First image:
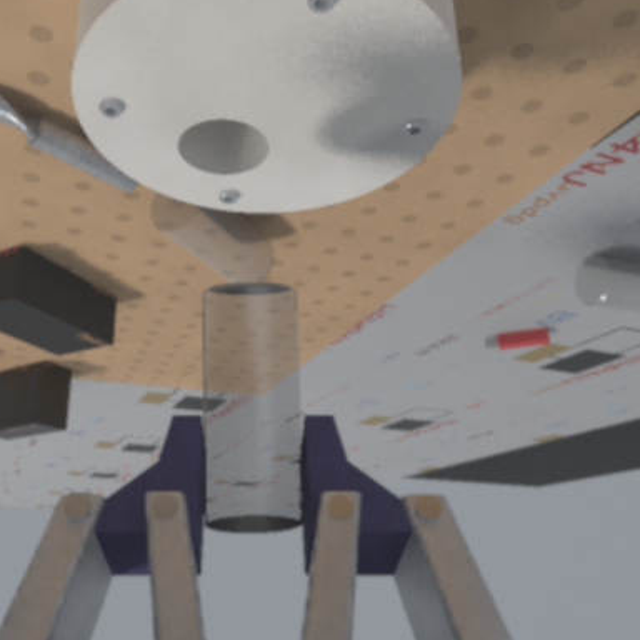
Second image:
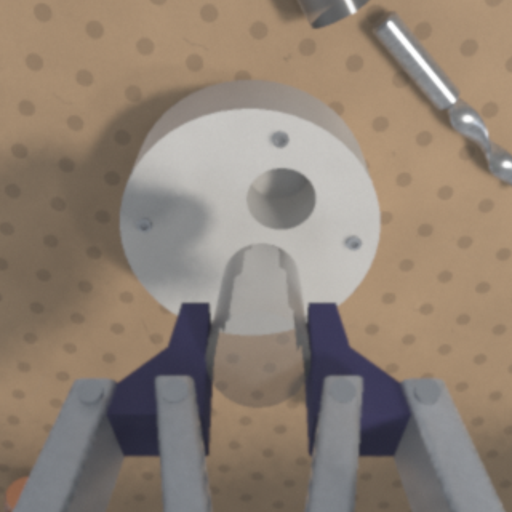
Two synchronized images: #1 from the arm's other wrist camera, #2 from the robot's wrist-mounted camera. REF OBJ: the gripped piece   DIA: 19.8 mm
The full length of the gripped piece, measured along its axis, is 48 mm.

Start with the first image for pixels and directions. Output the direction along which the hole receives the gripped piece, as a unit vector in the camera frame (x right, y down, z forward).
[0.00, -0.94, 0.33]
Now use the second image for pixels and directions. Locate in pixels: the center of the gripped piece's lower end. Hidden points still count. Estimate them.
(261, 279)
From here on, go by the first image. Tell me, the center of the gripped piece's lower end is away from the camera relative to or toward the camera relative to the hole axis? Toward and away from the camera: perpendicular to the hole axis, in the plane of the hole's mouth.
toward
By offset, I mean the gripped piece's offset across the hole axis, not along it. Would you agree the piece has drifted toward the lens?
Yes
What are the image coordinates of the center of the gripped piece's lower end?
(249, 289)
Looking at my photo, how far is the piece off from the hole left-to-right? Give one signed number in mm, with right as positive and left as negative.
+6.0 mm
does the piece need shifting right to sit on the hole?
no
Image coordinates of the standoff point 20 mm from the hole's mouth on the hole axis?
(222, 225)
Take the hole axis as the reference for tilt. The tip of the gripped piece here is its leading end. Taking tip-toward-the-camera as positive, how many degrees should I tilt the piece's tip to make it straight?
-16 degrees
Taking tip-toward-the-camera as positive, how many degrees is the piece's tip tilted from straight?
16 degrees
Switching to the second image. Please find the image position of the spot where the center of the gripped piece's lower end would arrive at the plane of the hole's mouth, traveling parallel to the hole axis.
(261, 211)
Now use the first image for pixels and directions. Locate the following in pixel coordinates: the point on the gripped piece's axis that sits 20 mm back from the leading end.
(251, 385)
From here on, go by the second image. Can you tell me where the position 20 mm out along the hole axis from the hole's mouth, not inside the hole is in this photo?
(283, 232)
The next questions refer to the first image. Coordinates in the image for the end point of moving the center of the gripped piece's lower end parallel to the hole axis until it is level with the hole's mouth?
(250, 138)
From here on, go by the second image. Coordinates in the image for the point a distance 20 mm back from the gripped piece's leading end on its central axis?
(260, 307)
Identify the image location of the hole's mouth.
(281, 199)
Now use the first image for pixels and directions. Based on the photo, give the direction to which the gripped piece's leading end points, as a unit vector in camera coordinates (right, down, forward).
[-0.02, -1.00, 0.07]
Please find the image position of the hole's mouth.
(223, 148)
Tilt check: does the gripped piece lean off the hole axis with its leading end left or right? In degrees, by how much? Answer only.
left, 1°
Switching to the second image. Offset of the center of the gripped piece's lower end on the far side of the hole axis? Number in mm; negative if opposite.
3.7
